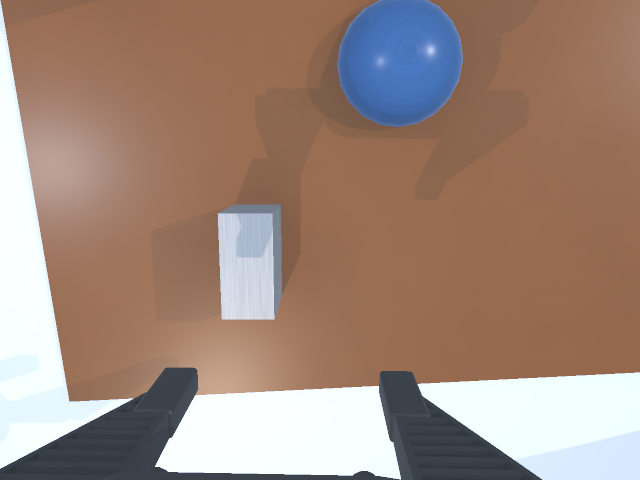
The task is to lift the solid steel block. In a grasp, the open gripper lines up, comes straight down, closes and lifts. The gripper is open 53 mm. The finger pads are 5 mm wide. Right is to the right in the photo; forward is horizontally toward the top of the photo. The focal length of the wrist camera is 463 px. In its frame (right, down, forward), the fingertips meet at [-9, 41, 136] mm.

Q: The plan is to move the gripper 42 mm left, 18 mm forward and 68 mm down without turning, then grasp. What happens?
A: A finger hits the solid steel block on the way in.

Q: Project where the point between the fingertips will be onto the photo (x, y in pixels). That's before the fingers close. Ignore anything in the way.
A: [202, 266]

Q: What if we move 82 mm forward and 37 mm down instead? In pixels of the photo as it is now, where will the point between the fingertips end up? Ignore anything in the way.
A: [294, 106]

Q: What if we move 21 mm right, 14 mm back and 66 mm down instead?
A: [348, 338]

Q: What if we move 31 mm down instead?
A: [295, 339]

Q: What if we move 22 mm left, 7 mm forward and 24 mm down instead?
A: [228, 327]

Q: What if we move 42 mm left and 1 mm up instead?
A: [143, 381]

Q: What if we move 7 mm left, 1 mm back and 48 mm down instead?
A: [280, 325]
